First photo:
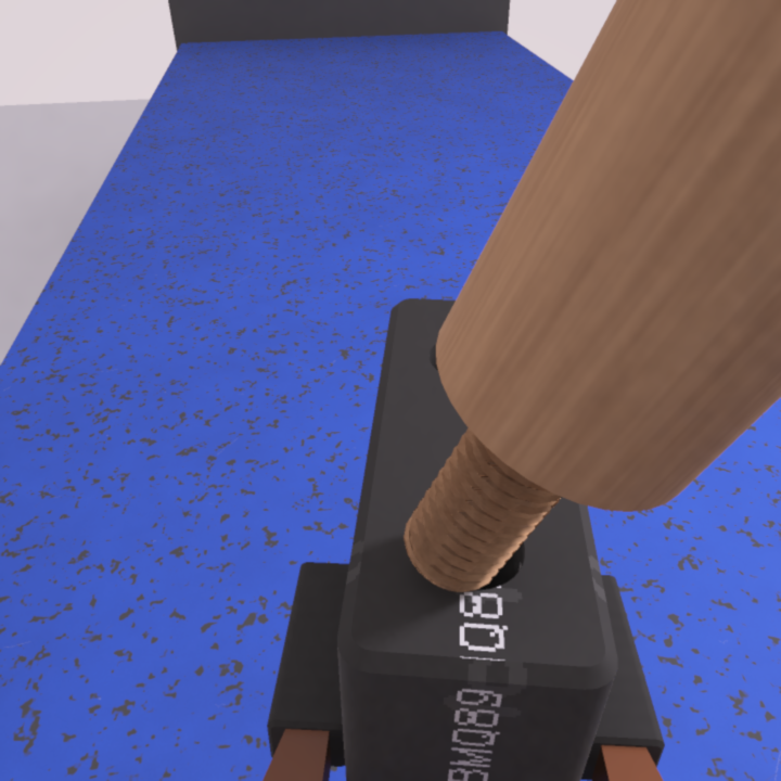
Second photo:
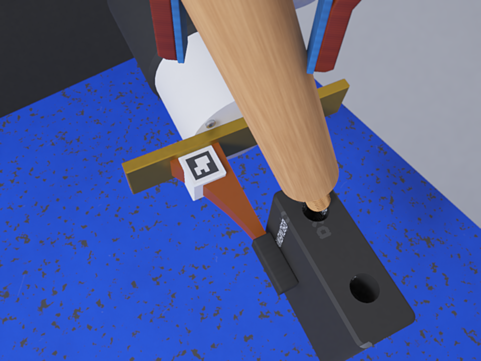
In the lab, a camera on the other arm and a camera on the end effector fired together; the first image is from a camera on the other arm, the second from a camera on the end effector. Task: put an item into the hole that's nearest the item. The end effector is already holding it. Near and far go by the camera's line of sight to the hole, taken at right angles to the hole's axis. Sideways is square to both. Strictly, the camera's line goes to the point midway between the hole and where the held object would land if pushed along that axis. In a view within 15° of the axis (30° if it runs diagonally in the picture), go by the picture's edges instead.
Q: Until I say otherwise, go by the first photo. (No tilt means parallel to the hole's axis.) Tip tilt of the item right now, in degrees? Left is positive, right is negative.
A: +20°
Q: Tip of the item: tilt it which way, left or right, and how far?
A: 20° to the right
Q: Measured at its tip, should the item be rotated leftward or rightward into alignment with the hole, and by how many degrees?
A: Rightward, 20°
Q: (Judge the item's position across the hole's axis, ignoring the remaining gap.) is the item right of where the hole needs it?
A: no
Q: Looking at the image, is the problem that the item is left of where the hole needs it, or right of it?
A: It's left of it.
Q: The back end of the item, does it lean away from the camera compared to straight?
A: No
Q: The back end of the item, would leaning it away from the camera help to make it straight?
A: Yes
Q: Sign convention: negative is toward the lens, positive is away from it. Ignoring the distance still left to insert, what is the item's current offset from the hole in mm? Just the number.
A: -2.4
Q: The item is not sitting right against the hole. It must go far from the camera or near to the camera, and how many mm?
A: Far from the camera, by 2.4 mm.
